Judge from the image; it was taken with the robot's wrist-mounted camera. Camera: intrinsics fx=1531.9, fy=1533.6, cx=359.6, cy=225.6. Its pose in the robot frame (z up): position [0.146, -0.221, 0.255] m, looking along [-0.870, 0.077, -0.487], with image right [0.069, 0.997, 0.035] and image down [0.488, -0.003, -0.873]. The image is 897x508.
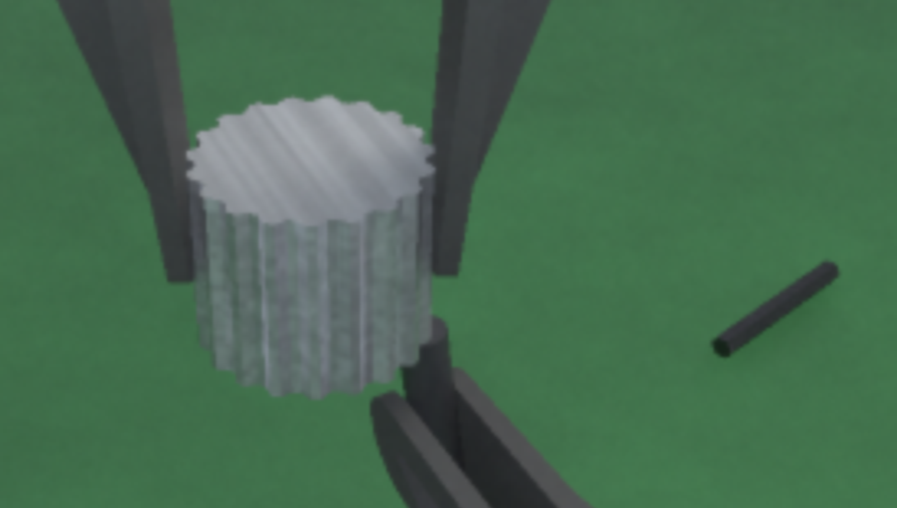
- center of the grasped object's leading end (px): x=314, y=324
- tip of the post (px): x=421, y=330
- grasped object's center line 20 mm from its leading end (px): x=310, y=157
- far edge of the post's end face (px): x=418, y=314
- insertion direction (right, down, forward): [0.13, 0.82, 0.56]
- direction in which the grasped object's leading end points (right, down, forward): [0.00, 0.83, 0.55]
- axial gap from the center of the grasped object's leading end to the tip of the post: 2.6 mm
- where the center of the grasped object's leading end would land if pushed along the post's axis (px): x=318, y=343
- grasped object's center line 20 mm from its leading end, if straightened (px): x=284, y=160
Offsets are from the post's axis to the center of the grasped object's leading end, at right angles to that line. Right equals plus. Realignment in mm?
10.8 mm
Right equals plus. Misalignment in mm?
-10.8 mm
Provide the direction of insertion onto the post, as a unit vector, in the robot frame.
[-0.08, 0.17, -0.98]
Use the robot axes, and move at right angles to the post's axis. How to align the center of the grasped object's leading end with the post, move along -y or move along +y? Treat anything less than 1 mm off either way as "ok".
+y
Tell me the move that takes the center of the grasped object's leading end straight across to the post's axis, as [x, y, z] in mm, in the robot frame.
[0.4, 10.7, 1.8]
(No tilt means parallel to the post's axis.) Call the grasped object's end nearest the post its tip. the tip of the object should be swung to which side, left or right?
right
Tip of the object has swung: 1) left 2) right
1
